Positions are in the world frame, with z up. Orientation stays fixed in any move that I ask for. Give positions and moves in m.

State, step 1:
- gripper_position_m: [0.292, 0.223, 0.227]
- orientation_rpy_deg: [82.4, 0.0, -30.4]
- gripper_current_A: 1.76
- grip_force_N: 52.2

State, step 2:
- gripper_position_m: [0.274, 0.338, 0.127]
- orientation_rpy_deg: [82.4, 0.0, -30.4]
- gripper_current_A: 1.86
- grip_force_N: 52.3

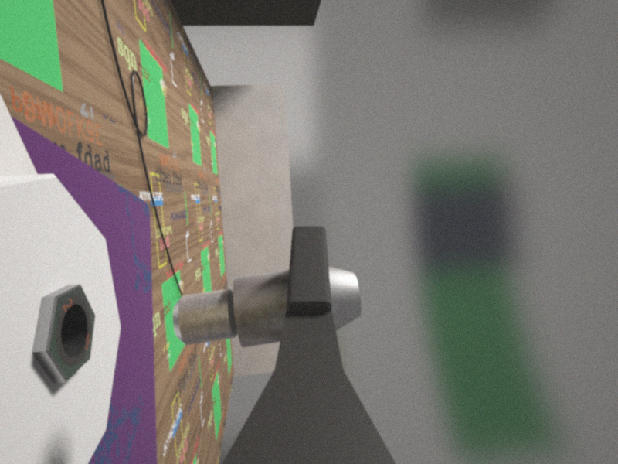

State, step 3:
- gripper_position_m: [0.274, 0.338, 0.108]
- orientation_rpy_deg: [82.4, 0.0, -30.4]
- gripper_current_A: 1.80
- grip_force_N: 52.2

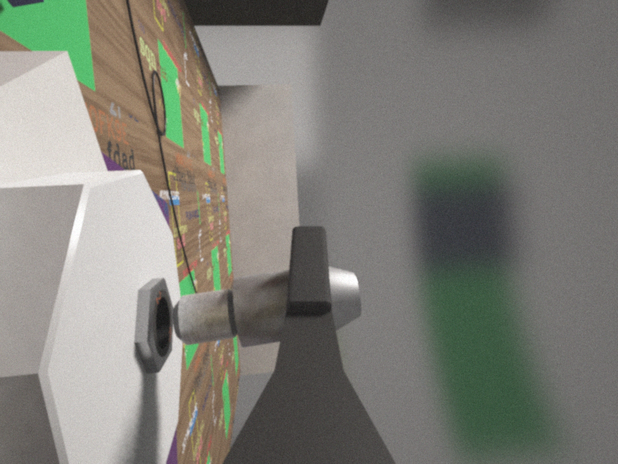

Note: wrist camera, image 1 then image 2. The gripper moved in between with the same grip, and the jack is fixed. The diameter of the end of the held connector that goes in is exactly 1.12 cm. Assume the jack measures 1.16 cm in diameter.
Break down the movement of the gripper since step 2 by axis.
[0.000, 0.000, -0.019]

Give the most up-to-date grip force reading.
52.2 N

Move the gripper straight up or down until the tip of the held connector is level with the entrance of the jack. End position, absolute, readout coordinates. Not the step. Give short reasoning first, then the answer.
Now at [0.274, 0.338, 0.108]
Move by [0.000, 0.000, -0.003]
x: 0.274 + 0.000 = 0.274
y: 0.338 + 0.000 = 0.338
z: 0.108 - 0.003 = 0.105
Final answer: [0.274, 0.338, 0.105]

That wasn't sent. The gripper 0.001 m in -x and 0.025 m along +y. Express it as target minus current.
[-0.001, 0.025, 0.000]
